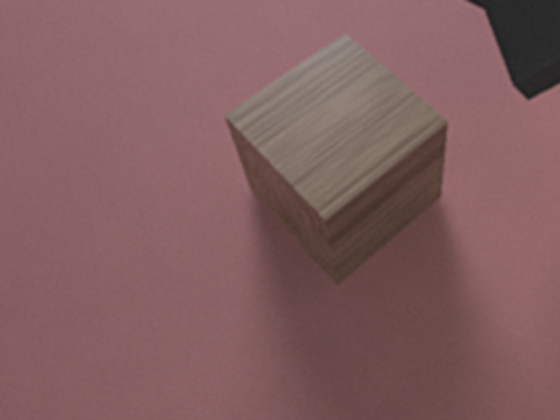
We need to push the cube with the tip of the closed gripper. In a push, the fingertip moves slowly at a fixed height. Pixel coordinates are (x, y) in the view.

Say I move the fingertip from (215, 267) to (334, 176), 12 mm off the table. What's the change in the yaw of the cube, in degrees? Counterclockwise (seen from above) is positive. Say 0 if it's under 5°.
0
